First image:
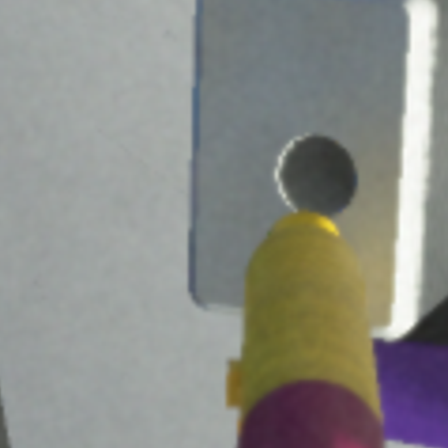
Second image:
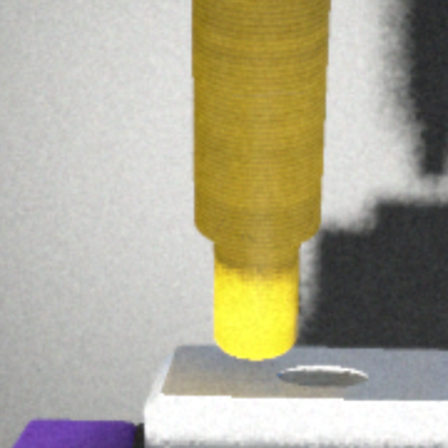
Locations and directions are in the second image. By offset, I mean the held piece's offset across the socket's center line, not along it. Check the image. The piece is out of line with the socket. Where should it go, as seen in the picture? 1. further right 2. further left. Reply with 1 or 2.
1

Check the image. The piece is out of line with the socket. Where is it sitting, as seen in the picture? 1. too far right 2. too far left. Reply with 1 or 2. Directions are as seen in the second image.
2

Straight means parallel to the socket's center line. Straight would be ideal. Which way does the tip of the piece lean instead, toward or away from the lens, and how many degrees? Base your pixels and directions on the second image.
Away from the lens, 21°

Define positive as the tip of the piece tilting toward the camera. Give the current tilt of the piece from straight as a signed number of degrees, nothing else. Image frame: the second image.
-21
